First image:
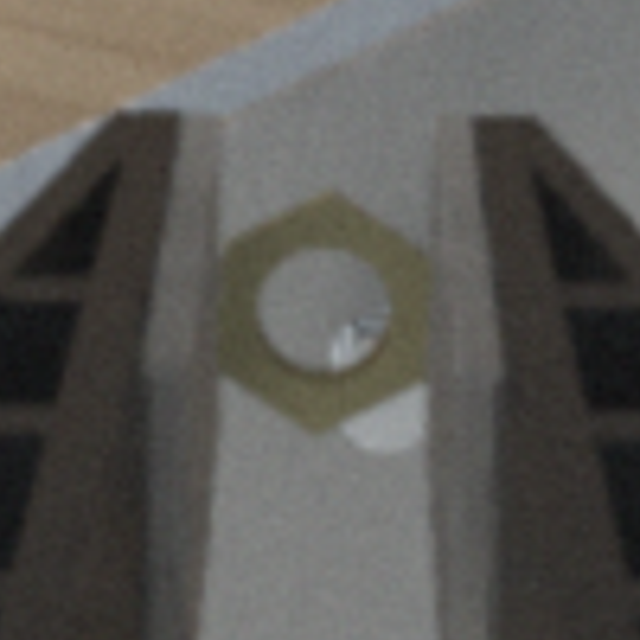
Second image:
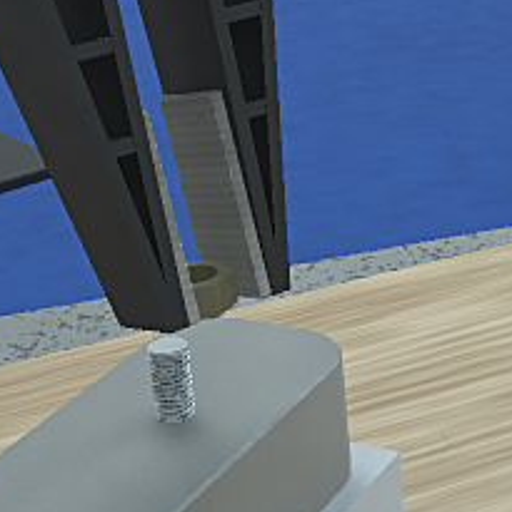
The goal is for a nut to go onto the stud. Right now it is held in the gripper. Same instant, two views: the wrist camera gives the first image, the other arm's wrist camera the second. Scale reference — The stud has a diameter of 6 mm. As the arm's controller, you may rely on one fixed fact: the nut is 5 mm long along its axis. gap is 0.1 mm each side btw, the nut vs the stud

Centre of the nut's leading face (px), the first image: (324, 303)
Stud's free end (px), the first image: (388, 393)
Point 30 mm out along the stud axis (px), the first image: (395, 505)
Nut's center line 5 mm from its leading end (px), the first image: (323, 316)
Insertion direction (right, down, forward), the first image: [-0.02, -0.01, 1.00]
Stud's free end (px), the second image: (167, 345)
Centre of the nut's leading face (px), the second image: (199, 306)
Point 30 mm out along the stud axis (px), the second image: (145, 151)
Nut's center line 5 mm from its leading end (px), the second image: (196, 274)
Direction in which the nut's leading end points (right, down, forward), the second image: [0.08, 0.95, 0.29]
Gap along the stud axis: 6.8 mm
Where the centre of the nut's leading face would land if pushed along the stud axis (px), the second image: (204, 349)
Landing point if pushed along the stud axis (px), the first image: (325, 287)

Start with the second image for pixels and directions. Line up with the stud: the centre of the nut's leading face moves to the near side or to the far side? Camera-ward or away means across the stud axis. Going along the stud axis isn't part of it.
Far side

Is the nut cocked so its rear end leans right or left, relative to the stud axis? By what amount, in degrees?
Left, 1 degree
